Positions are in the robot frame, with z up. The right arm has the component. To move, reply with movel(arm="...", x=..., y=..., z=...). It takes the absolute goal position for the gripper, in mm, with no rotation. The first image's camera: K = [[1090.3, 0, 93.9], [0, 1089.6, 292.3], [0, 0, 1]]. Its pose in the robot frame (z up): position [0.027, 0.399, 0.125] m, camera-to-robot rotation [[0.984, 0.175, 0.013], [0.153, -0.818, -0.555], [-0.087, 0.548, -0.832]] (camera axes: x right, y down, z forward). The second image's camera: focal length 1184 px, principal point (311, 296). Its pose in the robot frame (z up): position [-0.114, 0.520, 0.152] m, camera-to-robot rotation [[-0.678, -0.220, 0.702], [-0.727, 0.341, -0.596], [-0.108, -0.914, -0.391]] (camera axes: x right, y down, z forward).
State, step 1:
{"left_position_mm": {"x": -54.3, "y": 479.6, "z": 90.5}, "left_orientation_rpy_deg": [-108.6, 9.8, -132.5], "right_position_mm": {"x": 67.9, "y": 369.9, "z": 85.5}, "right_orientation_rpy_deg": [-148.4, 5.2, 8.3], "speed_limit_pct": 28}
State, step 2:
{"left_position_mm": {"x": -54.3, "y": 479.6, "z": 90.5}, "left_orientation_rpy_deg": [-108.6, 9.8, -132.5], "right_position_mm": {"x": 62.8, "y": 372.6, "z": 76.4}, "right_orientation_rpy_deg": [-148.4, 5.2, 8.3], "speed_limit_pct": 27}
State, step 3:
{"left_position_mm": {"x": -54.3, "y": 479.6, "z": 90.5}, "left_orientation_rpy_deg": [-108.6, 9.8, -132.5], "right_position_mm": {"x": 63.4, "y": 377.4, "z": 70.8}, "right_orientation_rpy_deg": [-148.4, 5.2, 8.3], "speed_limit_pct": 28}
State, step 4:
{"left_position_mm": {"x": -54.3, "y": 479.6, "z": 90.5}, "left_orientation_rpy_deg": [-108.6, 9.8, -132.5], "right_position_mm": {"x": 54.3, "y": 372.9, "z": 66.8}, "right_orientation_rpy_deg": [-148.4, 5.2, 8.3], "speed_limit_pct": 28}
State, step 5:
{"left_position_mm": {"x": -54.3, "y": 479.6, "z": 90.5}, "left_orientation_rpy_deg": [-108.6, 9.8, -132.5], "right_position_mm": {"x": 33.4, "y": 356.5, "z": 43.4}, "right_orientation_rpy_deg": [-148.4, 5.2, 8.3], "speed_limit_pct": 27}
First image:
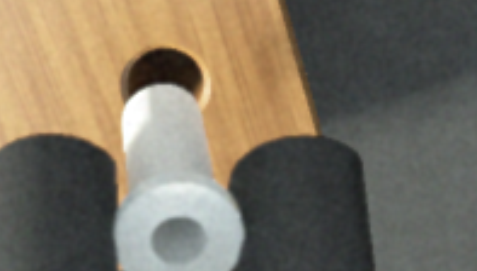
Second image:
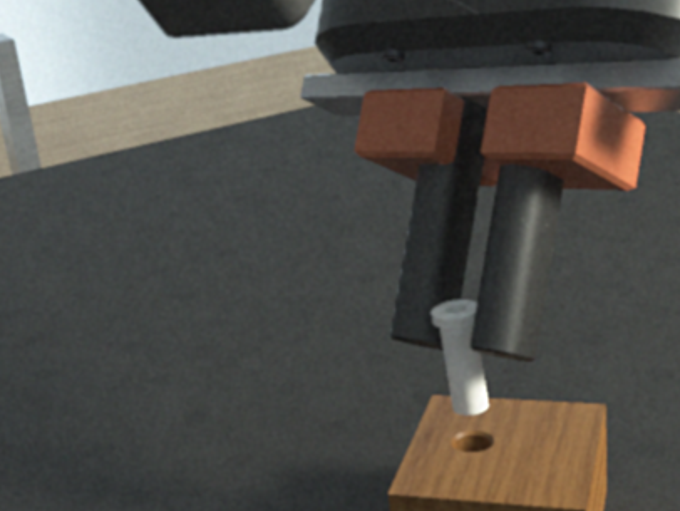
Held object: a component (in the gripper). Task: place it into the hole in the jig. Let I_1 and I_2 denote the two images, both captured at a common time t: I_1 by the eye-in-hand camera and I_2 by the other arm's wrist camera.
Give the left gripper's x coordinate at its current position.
-54.3

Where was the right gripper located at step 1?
{"x": 67.9, "y": 369.9, "z": 85.5}

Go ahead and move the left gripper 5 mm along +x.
movel(arm="left", x=-49.3, y=479.6, z=90.5)
